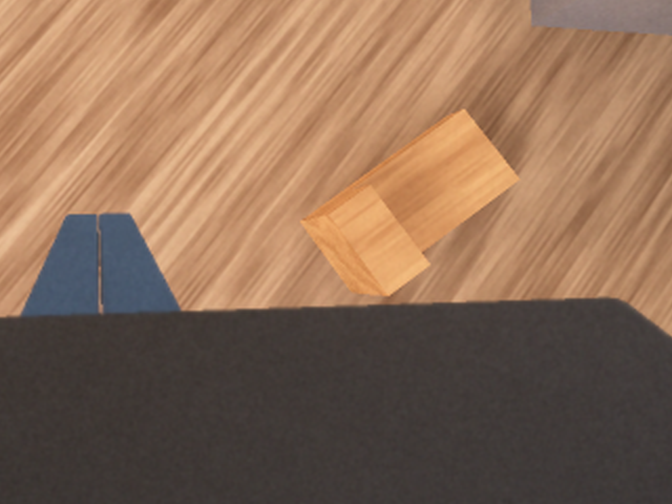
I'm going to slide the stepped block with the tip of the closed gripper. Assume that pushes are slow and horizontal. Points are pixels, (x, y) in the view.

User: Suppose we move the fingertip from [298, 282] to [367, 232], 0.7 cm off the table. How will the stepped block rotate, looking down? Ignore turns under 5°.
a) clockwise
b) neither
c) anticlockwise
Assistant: b
